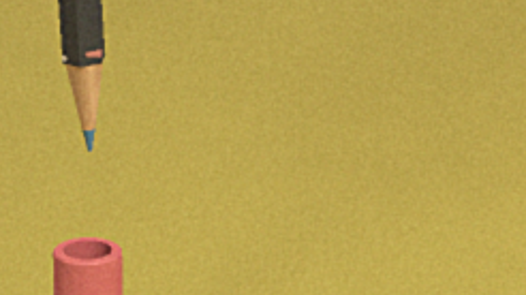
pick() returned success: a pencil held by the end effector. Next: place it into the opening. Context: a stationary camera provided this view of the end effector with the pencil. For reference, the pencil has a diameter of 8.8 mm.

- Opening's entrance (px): (87, 249)
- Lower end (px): (90, 150)
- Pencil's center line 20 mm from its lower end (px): (83, 55)
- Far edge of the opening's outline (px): (87, 240)
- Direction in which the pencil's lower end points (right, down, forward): [0.05, 0.93, 0.36]
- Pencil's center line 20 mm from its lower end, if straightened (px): (88, 53)
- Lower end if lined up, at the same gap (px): (86, 147)
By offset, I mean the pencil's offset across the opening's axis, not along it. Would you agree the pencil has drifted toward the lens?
Yes
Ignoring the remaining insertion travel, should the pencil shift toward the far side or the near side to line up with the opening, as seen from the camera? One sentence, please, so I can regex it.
It should shift toward the far side.
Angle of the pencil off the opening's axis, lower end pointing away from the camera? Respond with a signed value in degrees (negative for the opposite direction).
3
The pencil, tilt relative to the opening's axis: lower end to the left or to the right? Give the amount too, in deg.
3 degrees right
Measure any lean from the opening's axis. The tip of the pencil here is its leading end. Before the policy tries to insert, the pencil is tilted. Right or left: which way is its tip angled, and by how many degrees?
Right, 3 degrees
